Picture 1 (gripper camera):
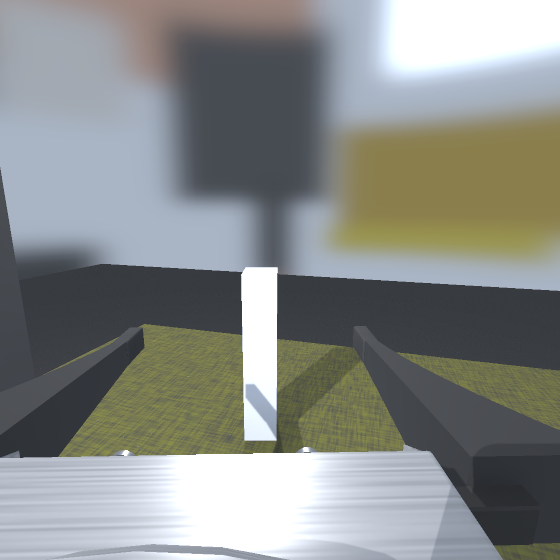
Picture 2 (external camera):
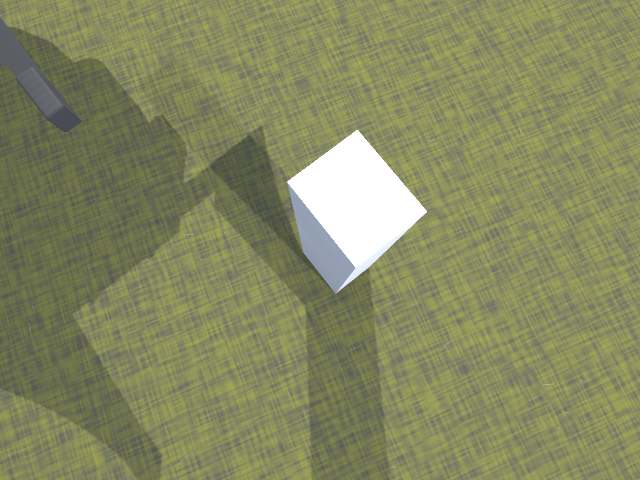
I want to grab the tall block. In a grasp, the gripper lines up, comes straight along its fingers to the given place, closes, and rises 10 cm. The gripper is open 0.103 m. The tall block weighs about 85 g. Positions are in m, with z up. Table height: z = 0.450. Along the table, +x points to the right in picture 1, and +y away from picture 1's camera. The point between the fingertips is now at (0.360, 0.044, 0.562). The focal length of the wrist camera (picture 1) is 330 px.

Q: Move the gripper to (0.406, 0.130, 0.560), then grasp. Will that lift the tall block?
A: No

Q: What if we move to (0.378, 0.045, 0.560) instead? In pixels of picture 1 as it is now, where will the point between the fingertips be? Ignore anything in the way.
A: (285, 339)

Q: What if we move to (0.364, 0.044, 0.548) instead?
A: (257, 363)

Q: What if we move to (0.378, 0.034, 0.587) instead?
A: (286, 292)

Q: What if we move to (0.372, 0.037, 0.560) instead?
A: (272, 346)

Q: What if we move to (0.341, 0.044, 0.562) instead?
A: (211, 336)

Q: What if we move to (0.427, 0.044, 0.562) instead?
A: (384, 337)

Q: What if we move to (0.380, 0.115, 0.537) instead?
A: (286, 331)

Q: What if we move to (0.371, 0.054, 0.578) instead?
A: (271, 300)
